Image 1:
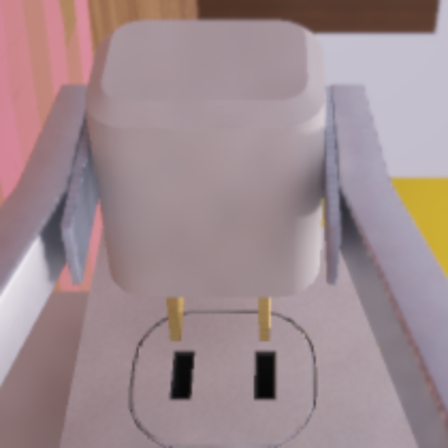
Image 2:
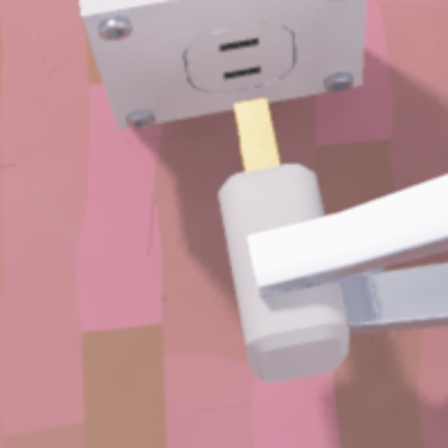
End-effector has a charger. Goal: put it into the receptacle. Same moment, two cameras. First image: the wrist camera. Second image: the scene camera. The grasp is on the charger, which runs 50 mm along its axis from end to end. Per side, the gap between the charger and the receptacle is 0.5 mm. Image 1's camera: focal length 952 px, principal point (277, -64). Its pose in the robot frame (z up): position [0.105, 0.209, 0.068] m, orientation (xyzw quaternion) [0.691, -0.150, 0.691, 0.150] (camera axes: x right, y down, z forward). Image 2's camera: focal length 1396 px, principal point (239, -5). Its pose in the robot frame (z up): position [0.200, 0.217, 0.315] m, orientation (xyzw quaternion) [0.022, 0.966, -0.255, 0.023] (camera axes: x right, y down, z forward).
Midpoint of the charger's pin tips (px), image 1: (221, 323)
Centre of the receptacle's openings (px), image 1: (223, 375)
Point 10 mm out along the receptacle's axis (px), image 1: (221, 335)
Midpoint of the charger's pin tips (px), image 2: (251, 114)
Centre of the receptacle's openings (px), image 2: (240, 59)
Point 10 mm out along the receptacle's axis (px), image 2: (249, 102)
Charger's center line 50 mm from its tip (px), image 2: (300, 359)
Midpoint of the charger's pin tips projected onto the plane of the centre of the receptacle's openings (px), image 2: (240, 59)
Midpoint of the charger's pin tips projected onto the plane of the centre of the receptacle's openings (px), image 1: (223, 375)
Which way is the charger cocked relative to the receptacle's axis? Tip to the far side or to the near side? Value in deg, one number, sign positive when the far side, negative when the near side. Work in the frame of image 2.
0
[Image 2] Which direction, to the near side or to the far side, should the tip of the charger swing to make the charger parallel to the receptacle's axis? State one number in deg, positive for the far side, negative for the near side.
0
